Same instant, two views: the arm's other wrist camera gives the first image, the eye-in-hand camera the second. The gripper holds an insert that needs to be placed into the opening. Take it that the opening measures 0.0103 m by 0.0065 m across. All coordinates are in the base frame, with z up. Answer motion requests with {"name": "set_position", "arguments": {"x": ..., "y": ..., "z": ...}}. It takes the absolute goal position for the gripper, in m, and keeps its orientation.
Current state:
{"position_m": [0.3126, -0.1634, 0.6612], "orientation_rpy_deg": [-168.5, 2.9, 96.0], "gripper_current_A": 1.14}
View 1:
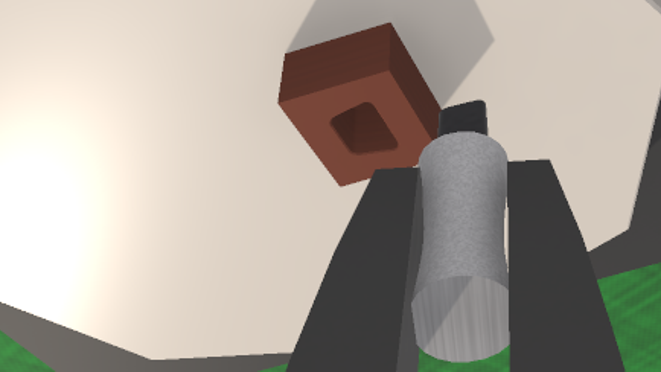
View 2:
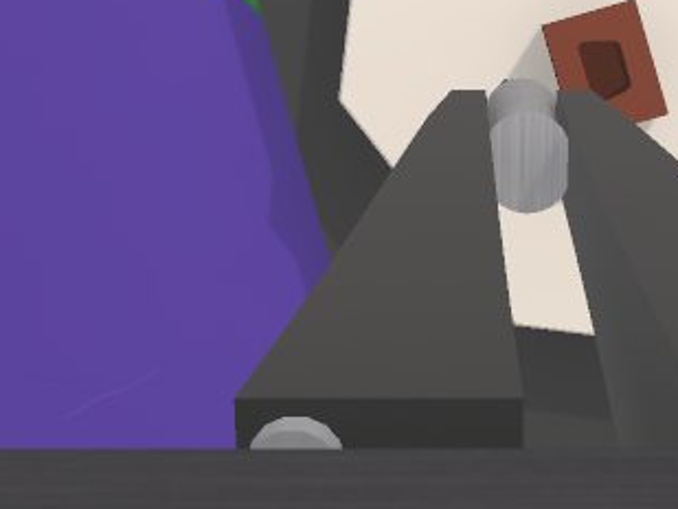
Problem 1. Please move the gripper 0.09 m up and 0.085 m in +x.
{"name": "set_position", "arguments": {"x": 0.3976, "y": -0.1634, "z": 0.7512}}
